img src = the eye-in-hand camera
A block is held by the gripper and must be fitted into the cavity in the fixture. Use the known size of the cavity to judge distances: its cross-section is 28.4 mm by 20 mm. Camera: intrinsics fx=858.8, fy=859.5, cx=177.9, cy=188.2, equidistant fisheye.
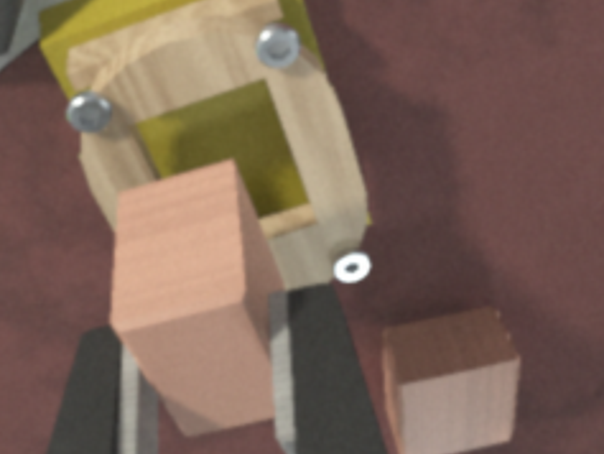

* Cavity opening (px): (228, 177)
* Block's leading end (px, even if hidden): (205, 236)
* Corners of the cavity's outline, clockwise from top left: (127, 125), (265, 77), (317, 223), (196, 262)
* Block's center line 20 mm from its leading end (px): (211, 350)
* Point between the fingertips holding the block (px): (211, 317)
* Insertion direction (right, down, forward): [-0.07, -0.62, 0.78]
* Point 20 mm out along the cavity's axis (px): (246, 274)
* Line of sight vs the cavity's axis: 39 degrees
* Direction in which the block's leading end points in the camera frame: [-0.01, -0.64, 0.76]
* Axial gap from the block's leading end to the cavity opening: 11 mm
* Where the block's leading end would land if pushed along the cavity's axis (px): (198, 187)
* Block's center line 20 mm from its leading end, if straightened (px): (221, 347)
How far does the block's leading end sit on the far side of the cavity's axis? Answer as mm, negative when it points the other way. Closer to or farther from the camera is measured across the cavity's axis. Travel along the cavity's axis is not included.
1
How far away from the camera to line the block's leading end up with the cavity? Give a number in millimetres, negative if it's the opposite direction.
-1
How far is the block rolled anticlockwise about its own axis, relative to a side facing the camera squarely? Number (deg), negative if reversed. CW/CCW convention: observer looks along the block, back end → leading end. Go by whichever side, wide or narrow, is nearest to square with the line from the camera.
17
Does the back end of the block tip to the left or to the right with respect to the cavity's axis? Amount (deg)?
Left, 4 degrees
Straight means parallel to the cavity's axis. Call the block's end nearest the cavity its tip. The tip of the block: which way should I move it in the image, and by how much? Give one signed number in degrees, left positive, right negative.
4°
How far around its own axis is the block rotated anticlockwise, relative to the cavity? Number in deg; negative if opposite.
0
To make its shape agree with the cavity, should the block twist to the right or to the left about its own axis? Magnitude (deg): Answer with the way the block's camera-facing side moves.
0 degrees
